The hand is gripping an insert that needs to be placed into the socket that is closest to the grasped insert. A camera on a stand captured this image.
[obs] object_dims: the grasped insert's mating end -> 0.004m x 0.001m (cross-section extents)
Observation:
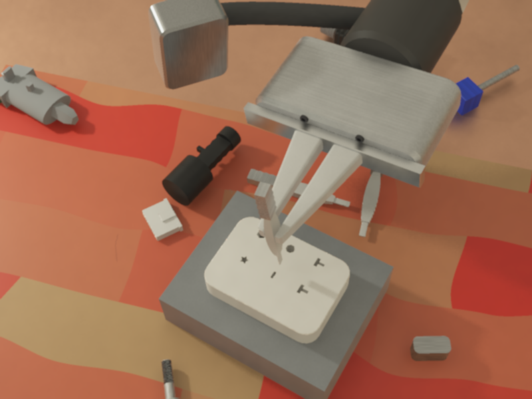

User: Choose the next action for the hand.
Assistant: Tilt the insert's rear end 7° right, pivoting on its bottom. Turn it 10° clockwise, as seen from its rear end. Shift the insert 4.2 mm left and 3.3 mm toward the camera. Then push it straight in.
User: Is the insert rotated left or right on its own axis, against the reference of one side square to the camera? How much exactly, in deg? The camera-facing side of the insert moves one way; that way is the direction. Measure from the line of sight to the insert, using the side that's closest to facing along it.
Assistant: Can't tell exactly from this view: somewhere between 38° left and 2° left. A closer look or another angle would help.
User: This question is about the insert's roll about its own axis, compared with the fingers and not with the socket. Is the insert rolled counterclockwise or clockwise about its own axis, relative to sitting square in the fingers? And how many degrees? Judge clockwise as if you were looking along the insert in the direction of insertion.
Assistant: Can't tell exactly from this view: probably between 11° clockwise and 25° counterclockwise. I'd look again from closer, or from another side.
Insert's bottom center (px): [280, 261]
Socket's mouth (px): [273, 274]
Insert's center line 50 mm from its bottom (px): [268, 212]
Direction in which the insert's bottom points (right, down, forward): [0.14, 0.56, 0.82]
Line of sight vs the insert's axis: 30°
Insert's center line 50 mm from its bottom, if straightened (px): [280, 214]
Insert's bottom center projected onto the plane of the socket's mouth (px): [280, 269]
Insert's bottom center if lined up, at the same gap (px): [273, 267]
